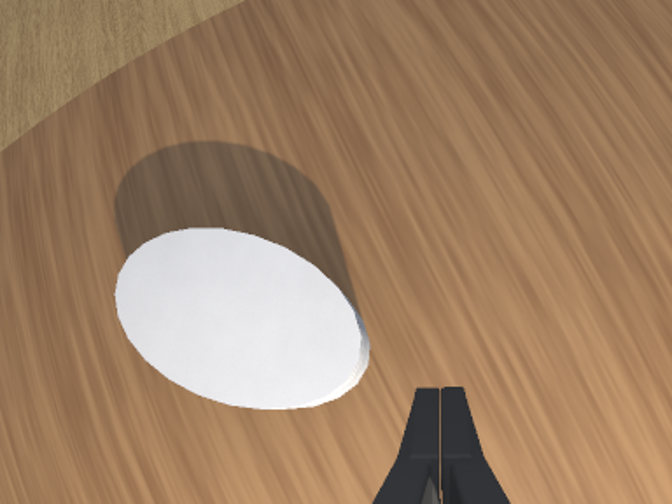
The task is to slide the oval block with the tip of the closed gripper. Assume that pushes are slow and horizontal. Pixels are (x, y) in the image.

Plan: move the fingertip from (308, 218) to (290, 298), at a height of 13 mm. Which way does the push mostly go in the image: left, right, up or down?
down

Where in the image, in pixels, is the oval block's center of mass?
(236, 319)

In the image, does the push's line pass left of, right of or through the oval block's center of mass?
Right of it

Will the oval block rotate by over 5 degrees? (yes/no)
yes
